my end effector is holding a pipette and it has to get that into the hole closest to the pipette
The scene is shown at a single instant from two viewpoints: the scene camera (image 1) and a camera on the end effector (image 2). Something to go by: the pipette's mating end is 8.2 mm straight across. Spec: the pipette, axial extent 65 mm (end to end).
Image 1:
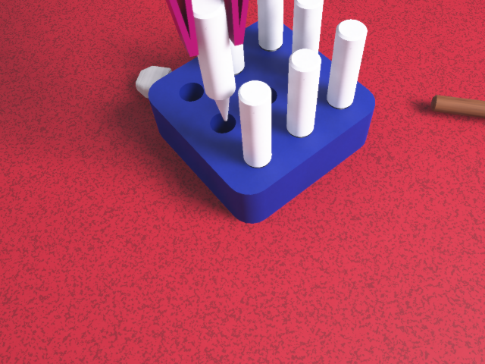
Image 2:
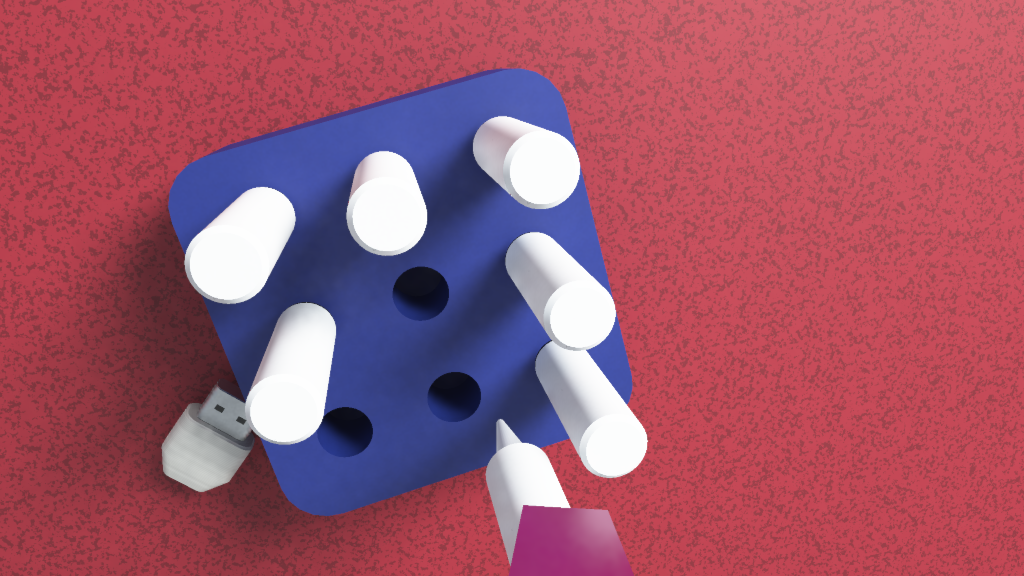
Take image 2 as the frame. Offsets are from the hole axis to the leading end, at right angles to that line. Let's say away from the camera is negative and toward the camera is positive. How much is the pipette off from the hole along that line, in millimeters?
-3 mm

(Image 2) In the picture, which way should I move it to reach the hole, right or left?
left

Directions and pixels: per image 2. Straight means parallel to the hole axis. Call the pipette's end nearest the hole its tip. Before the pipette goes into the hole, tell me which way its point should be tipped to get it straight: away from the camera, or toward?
Away

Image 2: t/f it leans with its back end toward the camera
false

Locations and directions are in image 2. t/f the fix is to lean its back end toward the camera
true
